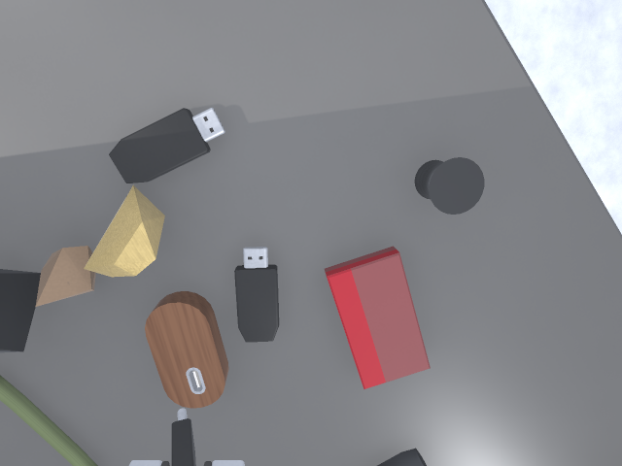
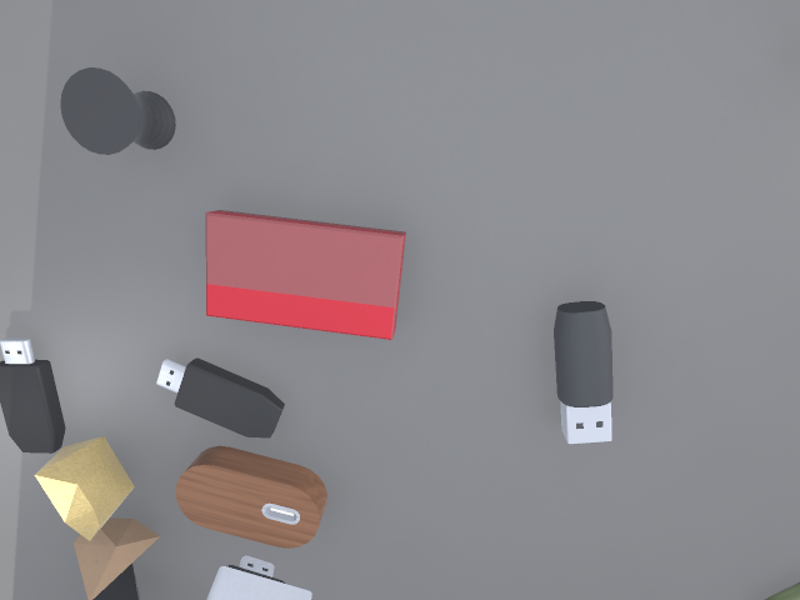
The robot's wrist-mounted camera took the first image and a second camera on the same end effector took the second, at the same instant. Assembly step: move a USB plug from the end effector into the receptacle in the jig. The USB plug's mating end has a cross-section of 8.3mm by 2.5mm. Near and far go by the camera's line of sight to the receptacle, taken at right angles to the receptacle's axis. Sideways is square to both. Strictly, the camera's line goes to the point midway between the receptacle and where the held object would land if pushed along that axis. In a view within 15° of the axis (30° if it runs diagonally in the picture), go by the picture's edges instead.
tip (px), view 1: [182, 417]
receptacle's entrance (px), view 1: [195, 381]
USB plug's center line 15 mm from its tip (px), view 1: [184, 461]
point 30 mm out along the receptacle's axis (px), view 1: [170, 450]
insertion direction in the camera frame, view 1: [-0.07, -0.26, 0.96]
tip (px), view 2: [257, 563]
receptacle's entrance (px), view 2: [281, 513]
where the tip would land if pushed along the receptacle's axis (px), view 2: [281, 513]
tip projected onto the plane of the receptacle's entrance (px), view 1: [196, 381]
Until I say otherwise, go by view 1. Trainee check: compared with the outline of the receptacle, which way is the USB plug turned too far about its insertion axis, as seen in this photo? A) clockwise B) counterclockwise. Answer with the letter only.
A
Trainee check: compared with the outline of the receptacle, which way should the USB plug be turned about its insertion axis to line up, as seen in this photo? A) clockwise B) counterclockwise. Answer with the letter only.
B
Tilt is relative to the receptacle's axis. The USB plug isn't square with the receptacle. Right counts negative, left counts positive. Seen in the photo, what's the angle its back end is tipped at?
-17°
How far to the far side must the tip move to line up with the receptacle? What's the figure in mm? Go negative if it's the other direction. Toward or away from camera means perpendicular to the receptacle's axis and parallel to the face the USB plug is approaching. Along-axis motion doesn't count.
-0.1
